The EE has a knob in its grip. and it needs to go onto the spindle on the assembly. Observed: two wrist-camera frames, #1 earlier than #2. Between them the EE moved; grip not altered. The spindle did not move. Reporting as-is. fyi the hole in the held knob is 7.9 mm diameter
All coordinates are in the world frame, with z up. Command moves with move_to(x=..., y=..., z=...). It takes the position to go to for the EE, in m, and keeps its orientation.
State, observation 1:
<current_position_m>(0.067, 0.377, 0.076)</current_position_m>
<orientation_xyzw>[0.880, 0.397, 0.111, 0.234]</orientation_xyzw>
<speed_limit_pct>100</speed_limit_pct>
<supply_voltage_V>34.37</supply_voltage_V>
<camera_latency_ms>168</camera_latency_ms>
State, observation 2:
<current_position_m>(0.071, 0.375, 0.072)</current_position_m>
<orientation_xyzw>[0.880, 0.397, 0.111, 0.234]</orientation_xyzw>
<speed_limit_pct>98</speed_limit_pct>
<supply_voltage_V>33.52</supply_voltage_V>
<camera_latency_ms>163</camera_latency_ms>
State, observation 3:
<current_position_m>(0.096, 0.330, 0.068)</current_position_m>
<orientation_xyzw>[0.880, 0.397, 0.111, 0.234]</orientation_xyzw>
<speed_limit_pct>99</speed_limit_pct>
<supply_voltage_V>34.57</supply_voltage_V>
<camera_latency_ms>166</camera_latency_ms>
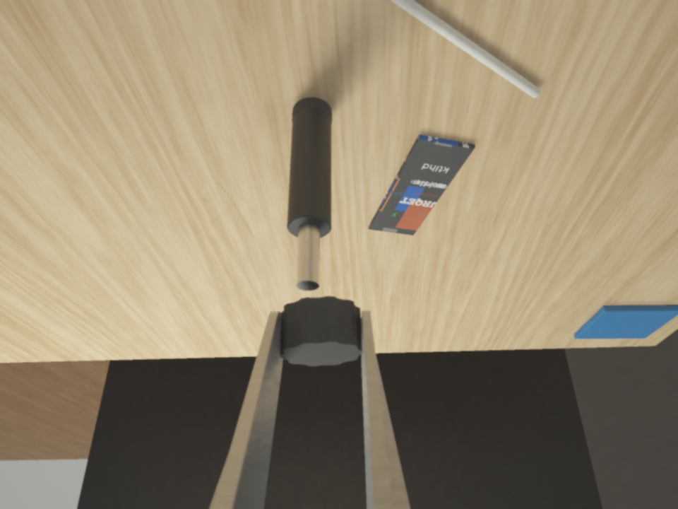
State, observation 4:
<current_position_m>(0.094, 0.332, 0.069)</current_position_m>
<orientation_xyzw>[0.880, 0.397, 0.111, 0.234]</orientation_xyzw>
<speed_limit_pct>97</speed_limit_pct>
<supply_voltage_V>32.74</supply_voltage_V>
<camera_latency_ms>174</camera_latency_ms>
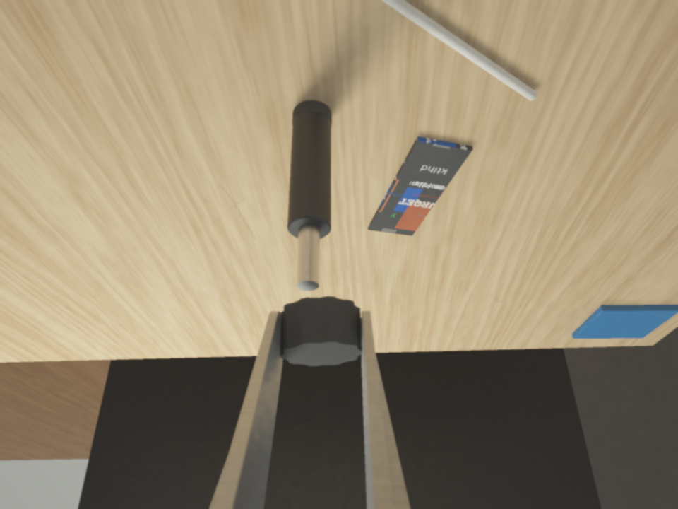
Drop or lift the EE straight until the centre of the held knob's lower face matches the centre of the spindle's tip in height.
move_to(x=0.094, y=0.332, z=0.060)
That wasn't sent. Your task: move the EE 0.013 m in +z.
move_to(x=0.094, y=0.332, z=0.082)
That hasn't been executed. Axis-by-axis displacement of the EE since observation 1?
(0.027, -0.045, -0.007)
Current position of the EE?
(0.094, 0.332, 0.069)
